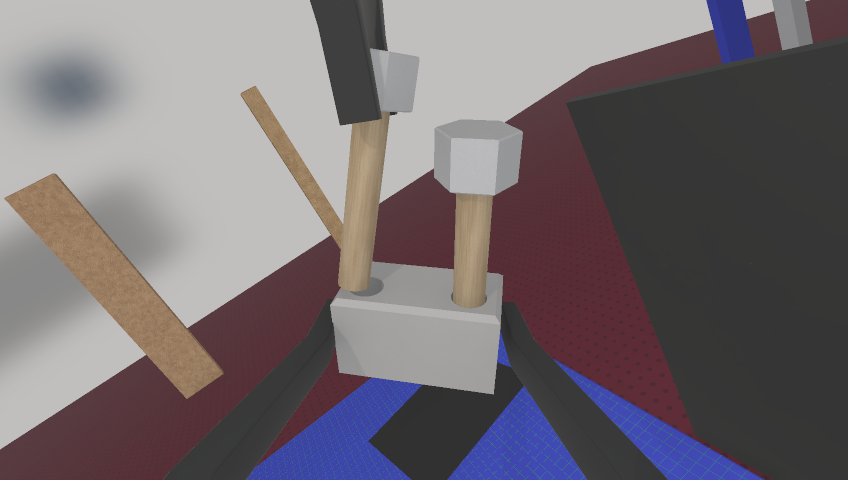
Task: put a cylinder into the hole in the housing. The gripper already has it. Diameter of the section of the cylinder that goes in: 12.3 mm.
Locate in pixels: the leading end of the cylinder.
(353, 283)
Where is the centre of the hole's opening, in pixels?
(366, 286)
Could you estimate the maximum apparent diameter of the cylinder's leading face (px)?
31 px
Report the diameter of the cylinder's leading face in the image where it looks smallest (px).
15 px
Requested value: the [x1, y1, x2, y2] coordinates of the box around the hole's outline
[349, 276, 383, 296]
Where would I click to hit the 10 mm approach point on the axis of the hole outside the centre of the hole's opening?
(364, 265)
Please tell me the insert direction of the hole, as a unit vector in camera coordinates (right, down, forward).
[0.01, 0.88, 0.48]
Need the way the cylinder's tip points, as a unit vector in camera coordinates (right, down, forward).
[-0.15, 0.92, 0.37]
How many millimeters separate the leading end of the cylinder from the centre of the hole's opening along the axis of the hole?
2.0 mm
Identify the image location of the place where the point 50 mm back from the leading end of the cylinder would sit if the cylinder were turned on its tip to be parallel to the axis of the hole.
(341, 161)
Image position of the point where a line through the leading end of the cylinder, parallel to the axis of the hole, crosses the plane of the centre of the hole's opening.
(354, 287)
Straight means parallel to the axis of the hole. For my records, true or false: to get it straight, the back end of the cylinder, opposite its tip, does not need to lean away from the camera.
True
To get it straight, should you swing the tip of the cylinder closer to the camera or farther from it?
farther
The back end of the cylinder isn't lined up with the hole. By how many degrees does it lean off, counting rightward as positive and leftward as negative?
+10°
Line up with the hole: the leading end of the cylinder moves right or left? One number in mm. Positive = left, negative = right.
-4.9
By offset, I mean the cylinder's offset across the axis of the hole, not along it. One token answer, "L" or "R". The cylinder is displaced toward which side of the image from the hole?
L
